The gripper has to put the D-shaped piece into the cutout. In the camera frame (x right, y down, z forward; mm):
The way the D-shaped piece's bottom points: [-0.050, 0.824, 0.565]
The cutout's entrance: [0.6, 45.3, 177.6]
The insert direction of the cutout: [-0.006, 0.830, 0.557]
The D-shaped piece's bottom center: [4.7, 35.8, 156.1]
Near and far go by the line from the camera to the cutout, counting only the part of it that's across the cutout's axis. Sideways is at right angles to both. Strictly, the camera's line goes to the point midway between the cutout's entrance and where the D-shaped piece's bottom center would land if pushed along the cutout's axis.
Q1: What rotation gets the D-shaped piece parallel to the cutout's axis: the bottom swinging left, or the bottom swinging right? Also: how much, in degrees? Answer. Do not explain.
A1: Right, 3°
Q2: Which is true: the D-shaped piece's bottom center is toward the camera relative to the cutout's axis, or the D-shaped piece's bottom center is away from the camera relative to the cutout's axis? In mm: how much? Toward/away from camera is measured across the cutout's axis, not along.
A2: Toward, 12.5 mm
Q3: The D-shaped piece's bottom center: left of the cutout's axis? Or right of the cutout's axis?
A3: Right
